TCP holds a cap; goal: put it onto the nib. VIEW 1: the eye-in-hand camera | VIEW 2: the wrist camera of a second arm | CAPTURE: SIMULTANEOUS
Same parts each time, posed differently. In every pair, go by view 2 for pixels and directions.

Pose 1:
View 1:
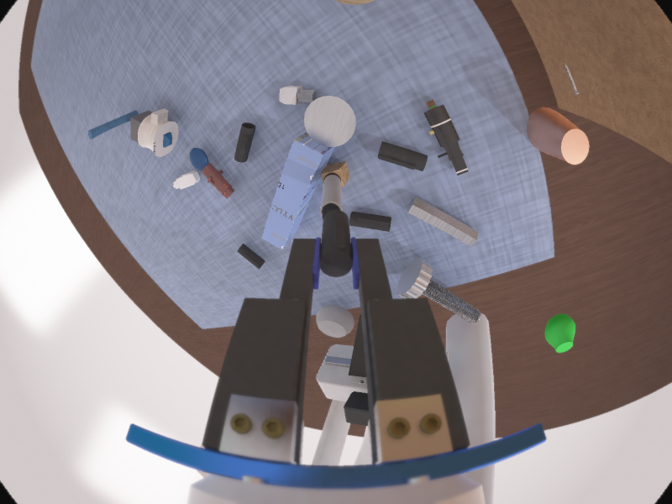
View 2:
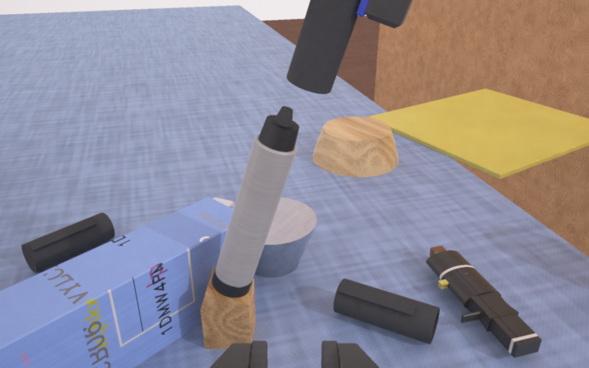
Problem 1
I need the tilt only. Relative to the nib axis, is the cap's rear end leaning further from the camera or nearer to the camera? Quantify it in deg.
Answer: 0°
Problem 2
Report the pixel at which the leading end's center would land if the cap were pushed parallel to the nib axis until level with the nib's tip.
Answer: (300, 109)

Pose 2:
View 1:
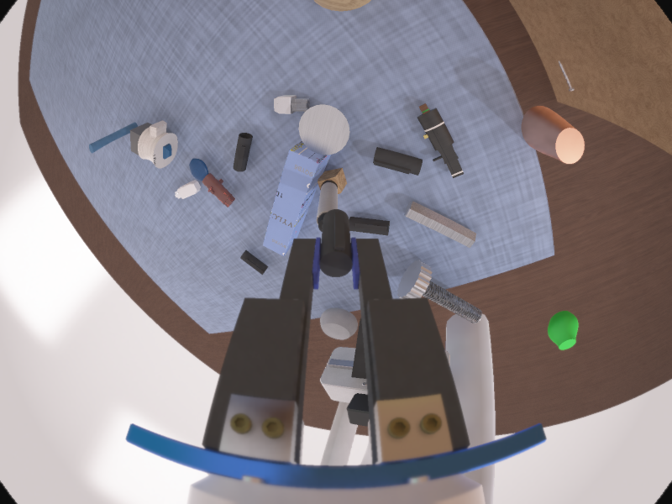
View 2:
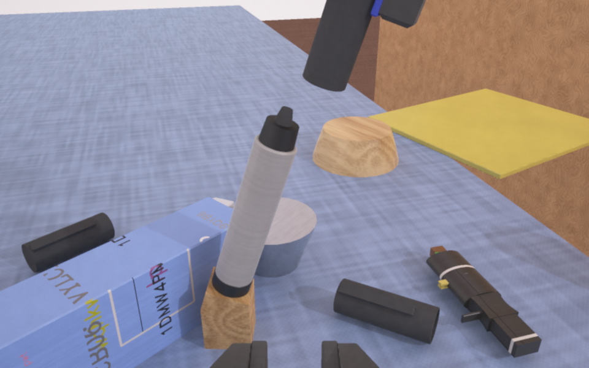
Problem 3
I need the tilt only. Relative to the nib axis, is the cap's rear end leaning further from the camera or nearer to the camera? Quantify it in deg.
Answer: nearer, 1°
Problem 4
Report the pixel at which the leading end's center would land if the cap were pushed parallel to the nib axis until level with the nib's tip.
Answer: (314, 107)

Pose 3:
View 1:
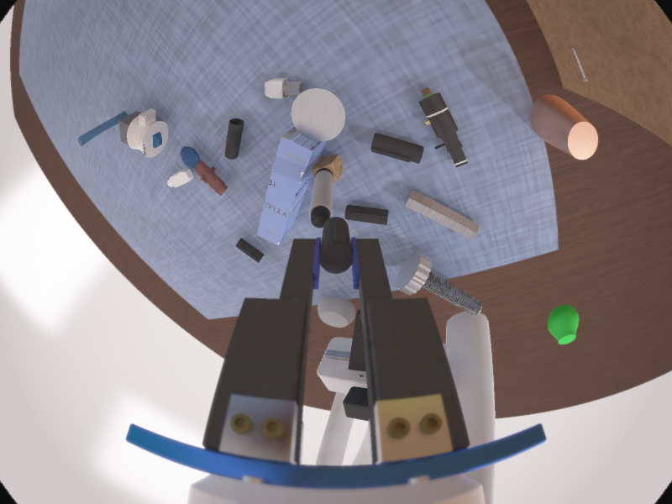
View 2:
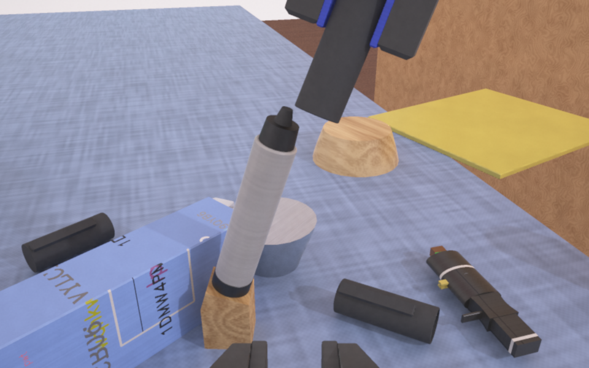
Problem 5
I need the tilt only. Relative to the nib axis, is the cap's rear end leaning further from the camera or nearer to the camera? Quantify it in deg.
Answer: further, 15°
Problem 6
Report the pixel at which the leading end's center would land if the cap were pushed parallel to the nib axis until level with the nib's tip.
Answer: (314, 121)

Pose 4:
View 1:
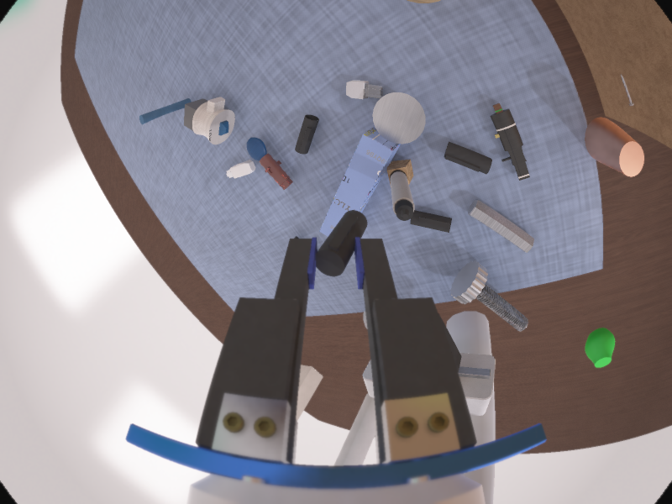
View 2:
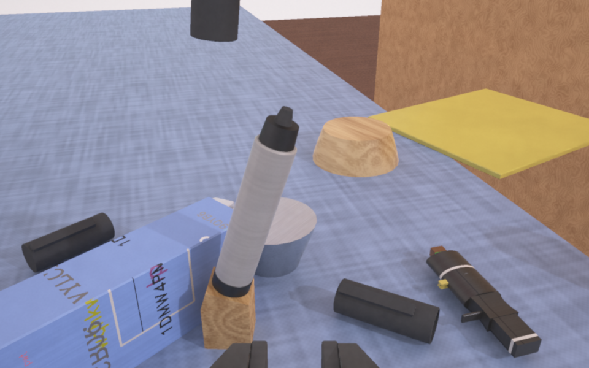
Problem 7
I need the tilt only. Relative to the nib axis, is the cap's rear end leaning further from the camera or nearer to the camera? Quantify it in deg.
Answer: further, 3°
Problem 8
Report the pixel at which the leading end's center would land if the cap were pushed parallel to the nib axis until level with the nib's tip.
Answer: (205, 73)

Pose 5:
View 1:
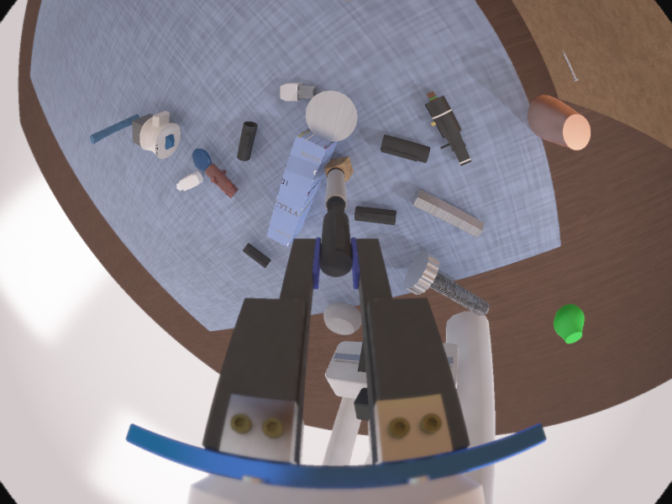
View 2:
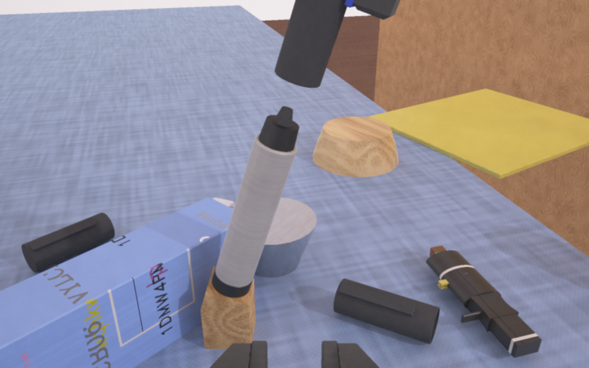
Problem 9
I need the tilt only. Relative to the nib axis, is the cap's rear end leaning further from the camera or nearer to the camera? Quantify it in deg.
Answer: 0°
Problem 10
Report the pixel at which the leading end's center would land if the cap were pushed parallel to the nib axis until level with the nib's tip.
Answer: (287, 108)

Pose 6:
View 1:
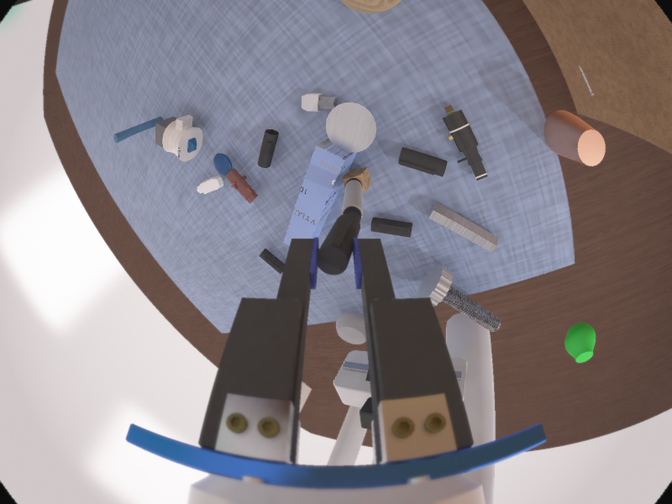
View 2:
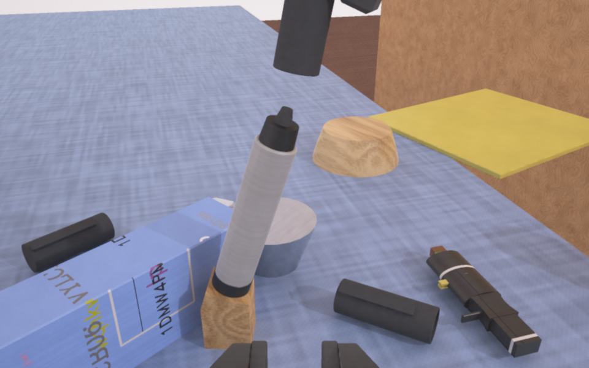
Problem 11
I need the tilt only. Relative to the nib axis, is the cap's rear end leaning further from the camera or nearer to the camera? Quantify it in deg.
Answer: further, 6°
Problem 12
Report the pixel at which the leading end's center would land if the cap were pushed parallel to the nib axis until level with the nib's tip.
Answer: (285, 103)
